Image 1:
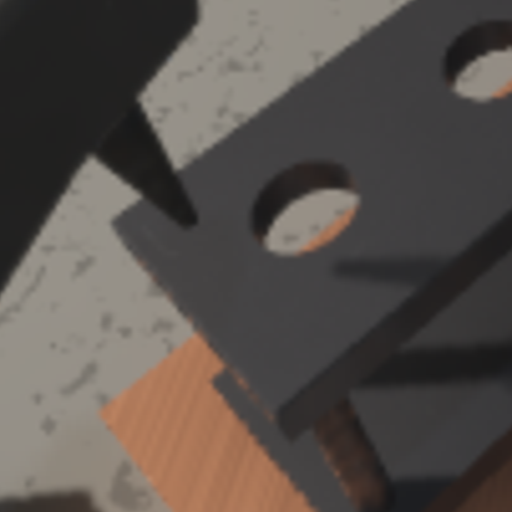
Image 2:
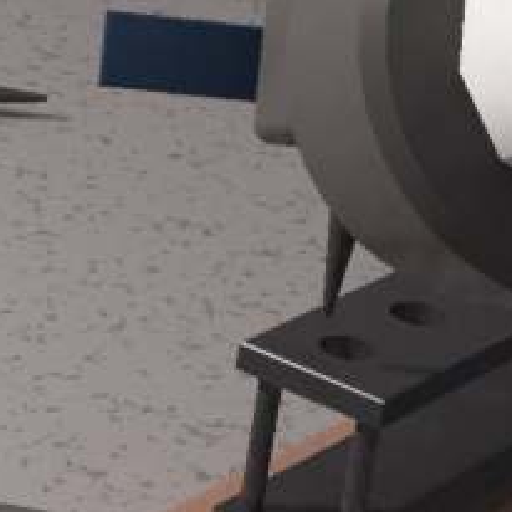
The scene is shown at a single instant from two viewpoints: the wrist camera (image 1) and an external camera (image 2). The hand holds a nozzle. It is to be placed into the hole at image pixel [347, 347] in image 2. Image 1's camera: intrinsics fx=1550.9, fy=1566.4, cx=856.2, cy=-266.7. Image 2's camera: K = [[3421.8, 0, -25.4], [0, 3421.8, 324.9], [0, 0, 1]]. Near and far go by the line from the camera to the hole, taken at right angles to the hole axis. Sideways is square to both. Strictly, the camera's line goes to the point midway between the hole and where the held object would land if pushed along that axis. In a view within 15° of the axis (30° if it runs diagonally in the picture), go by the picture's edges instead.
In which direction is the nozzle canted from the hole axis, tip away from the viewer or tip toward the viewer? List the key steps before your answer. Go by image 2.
Tip at [326, 314]
10 mm back along its center line: [335, 271]
If it were straight, that would be at [334, 268]
The difference has a component of 2.5 px toward the viewer
At about 1.94 px/mm, that's 2.5 / 1.94 = 1.3 mm
Its top leans asin(1.3 / 10) = 7° that way, so its tip points away from the viewer
Answer: away

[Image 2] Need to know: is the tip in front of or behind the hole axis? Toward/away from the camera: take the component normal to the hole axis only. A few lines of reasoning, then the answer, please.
Image 2: tip at [326, 314], hole at [347, 347]
Image 1: tip at [189, 220], hole at [304, 205]
Let g be the gap along the axis, d the offset away from image 2's camera, and s the offset to the right in image 2
s ≈ -5.2 mm
In image 2 it looks 5.8 mm out along the axis: 0.92 g + 0.4 d = 5.8
In image 1 it looks -10.6 mm across the axis (right is positive): 0.73 d + 0.68 s = -10.6
Solving: g = 10.5 mm, d = -9.7 mm
Answer: in front
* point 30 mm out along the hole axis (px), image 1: [224, 38]
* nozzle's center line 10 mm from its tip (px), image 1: [153, 176]
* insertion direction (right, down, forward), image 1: [0.04, 0.76, 0.65]
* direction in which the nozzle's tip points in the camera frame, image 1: [0.04, 0.67, 0.75]
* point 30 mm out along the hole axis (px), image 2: [371, 211]
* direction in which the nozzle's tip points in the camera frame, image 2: [-0.11, 0.84, 0.52]
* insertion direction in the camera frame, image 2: [-0.11, 0.91, 0.41]
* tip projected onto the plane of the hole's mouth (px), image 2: [318, 362]
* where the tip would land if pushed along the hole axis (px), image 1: [220, 274]

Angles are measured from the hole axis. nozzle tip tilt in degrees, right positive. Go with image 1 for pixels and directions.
5
